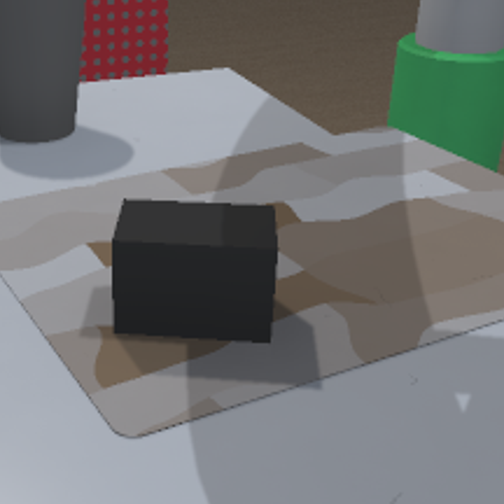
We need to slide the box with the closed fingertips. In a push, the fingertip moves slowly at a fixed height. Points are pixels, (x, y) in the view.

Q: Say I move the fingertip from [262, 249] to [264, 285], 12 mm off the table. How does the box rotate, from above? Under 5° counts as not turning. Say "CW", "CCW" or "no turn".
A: CW
